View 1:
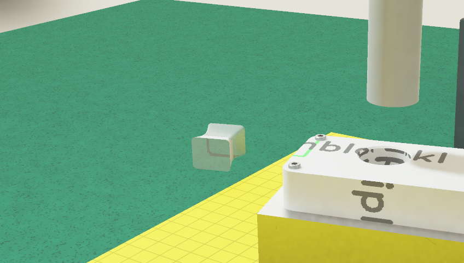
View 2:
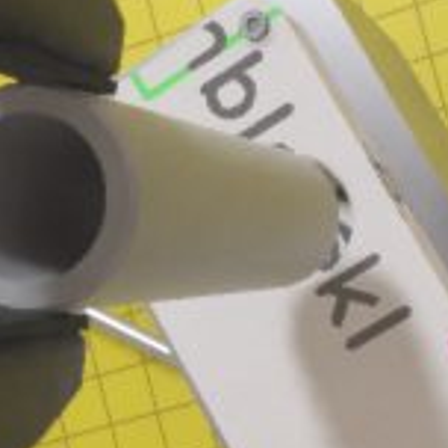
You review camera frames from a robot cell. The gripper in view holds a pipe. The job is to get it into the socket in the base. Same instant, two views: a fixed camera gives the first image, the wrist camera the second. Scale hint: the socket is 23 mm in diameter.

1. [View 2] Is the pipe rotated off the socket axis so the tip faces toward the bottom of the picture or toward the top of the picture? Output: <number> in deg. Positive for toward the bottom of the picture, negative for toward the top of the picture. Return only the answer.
-1
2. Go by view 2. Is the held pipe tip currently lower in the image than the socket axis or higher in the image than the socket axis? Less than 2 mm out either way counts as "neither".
neither
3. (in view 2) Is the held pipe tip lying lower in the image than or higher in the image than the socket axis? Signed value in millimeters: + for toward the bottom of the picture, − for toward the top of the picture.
1
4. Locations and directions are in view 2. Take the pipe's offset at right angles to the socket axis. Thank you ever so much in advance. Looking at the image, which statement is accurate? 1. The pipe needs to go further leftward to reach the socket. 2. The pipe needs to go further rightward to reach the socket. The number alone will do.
1
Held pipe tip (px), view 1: (392,99)
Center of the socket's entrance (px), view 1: (384,155)
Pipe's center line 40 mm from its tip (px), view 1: (395,9)
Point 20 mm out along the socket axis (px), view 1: (385,112)
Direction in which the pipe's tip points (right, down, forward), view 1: [0.03, 0.94, 0.34]
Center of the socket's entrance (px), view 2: (290,221)
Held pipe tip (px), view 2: (271,218)
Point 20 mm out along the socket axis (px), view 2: (260,216)
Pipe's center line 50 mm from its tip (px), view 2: (164,209)
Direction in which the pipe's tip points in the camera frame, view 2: [0.23, -0.01, 0.97]
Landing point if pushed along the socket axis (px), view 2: (309,224)
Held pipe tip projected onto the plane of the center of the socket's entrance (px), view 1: (391,153)
